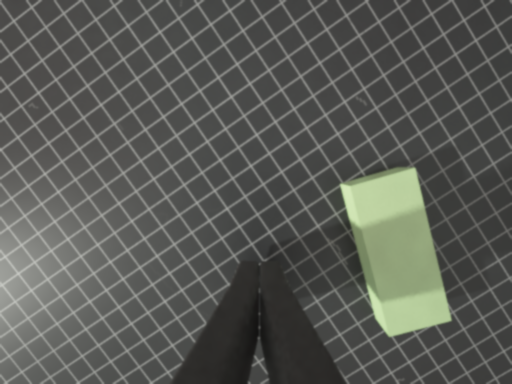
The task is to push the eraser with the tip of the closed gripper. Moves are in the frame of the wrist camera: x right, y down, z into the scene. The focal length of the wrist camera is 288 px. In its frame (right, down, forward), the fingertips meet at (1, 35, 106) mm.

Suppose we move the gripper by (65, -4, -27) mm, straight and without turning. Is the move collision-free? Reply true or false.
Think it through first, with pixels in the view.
Path of the gripper's tip: (259, 287) to (496, 305)
Height above the table: 6 mm to 31 mm
Nothing is in the way.
Answer: true

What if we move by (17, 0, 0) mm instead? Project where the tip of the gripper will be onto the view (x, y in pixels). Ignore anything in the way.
(304, 287)
